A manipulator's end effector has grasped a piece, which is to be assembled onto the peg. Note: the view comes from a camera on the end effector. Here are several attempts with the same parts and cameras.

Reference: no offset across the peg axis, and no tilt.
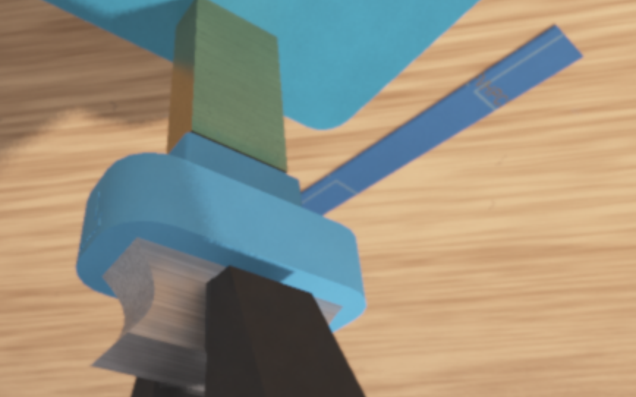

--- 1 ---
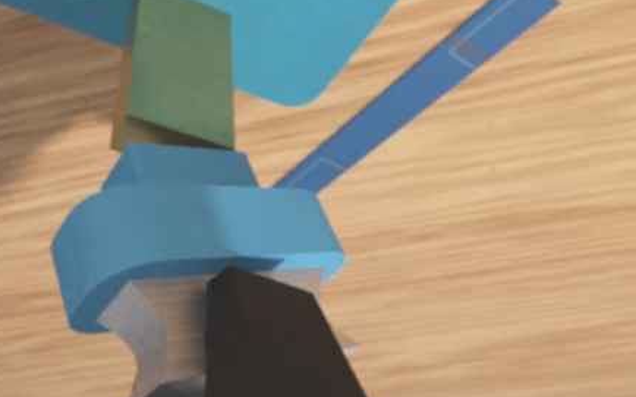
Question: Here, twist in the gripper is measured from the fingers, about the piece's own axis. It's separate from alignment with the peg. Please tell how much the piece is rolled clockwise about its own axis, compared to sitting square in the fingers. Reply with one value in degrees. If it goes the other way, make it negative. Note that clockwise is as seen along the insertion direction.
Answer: -0.8

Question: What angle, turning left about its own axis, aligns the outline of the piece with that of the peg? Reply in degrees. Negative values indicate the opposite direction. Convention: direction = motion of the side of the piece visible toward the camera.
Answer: 4.8

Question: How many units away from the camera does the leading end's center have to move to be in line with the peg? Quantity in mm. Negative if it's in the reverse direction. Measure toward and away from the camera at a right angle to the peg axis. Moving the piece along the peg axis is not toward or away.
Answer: 0.7

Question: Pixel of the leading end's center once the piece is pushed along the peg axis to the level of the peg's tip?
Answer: (175, 147)

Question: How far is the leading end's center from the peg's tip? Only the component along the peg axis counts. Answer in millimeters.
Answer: 6.5 mm

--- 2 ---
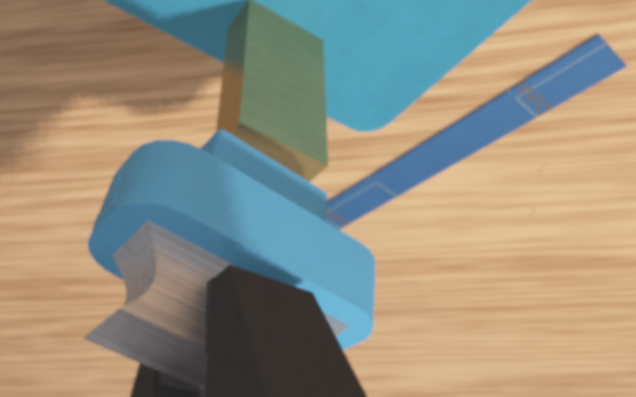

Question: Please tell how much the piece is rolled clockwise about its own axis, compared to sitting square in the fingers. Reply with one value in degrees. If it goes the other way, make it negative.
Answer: 1.0

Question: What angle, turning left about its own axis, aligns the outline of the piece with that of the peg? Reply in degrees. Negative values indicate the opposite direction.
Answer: 2.4

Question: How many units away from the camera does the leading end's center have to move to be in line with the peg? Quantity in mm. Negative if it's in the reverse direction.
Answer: 5.4

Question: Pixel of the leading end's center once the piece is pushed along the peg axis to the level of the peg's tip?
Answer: (257, 142)

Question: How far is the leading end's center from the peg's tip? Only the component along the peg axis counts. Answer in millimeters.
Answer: 11.4 mm

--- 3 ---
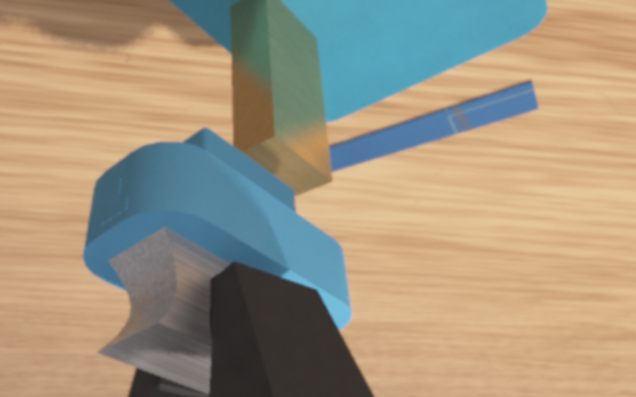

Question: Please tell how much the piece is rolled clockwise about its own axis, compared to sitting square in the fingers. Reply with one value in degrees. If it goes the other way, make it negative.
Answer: 14.0

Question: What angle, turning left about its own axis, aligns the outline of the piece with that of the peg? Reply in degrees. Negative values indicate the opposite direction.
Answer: -4.6

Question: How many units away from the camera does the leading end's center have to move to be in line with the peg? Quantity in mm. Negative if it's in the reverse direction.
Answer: 10.6

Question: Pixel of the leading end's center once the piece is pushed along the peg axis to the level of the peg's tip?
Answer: (226, 146)

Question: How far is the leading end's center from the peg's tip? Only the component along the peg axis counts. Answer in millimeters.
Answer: 8.0 mm

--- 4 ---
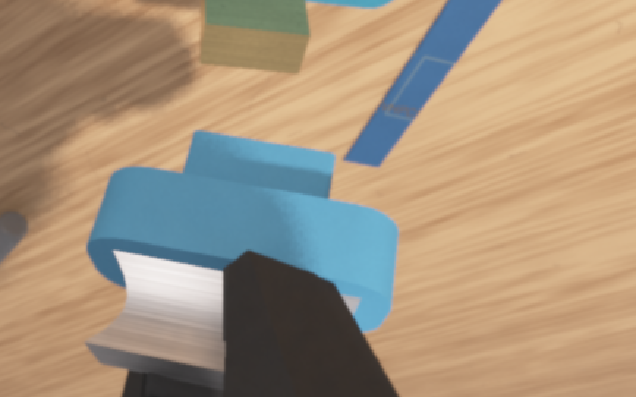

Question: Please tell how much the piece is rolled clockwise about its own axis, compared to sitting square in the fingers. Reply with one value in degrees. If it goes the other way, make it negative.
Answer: -31.1

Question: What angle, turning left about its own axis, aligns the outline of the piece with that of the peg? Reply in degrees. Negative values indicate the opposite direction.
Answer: -7.5

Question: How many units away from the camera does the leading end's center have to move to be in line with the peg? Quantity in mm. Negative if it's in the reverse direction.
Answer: -2.4

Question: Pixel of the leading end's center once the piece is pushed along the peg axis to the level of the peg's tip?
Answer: (256, 57)

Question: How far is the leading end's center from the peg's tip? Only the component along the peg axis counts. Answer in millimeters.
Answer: 34.1 mm

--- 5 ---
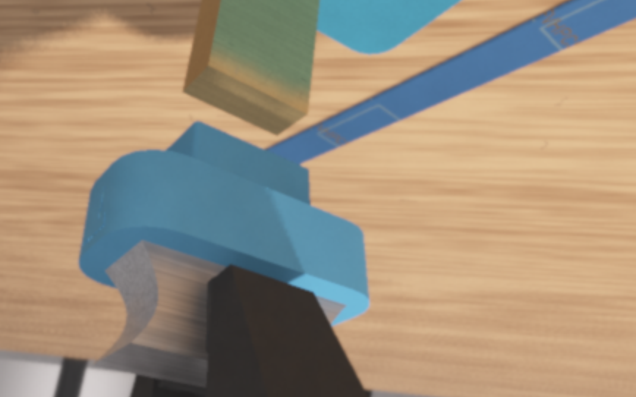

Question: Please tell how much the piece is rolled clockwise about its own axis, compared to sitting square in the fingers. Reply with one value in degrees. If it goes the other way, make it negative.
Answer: 1.5

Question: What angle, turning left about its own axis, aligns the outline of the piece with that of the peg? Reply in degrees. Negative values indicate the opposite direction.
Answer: 2.7

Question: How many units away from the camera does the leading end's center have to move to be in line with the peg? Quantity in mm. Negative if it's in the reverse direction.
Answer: -4.4

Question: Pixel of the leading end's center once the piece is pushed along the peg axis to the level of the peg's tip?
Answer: (242, 114)

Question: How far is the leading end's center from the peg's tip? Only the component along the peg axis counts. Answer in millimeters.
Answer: 12.7 mm

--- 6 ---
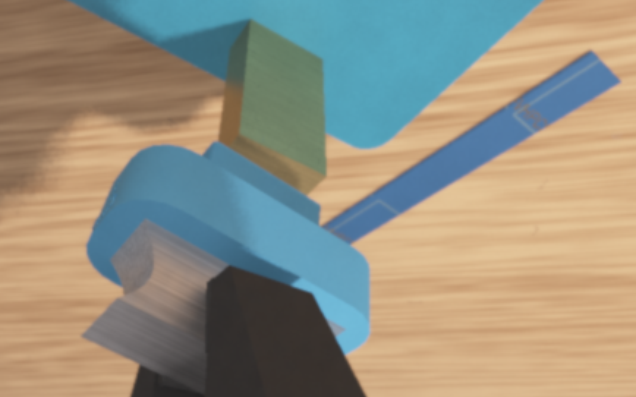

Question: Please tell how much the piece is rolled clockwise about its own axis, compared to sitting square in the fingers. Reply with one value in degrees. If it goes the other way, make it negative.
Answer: -0.2

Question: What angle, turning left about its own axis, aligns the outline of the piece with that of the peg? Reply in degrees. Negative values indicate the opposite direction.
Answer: 2.7

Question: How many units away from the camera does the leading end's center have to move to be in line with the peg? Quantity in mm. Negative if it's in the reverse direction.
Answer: 4.8

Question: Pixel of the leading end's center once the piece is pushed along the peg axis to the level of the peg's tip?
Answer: (253, 155)

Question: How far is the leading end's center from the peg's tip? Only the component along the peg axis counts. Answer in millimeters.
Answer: 12.4 mm

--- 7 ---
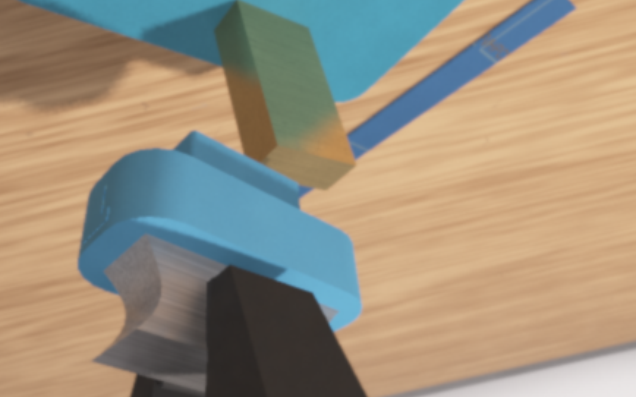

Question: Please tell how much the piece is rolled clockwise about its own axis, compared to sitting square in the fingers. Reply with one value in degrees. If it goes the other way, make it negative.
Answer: 4.7

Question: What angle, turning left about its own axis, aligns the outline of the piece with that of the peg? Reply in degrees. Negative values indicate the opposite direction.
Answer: 4.7

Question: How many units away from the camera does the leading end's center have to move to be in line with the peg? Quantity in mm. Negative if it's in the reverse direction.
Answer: 14.2

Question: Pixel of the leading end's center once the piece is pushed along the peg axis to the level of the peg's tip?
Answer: (223, 157)

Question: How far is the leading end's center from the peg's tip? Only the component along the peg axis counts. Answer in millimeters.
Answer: 5.2 mm
